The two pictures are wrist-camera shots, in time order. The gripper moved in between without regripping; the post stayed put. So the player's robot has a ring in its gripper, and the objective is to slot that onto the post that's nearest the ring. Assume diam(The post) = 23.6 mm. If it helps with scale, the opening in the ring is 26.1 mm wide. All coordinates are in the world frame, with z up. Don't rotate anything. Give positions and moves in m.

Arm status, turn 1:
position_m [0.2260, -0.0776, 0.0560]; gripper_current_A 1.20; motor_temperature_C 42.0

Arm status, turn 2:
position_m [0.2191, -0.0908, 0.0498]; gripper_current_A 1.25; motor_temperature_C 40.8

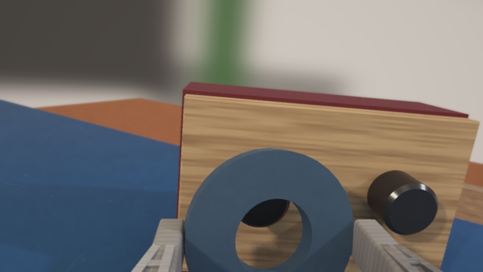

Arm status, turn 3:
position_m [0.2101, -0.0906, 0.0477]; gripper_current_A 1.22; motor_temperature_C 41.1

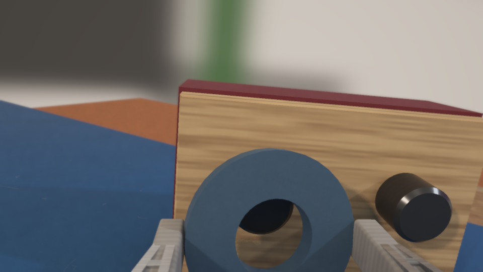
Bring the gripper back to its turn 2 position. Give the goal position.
[0.2191, -0.0908, 0.0498]
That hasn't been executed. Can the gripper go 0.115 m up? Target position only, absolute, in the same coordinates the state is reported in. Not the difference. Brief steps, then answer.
Now at [0.2101, -0.0906, 0.0477]
Move by [0.0000, 0.0000, 0.1150]
x: 0.2101 + 0.0000 = 0.2101
y: -0.0906 + 0.0000 = -0.0906
z: 0.0477 + 0.1150 = 0.1627
So: [0.2101, -0.0906, 0.1627]
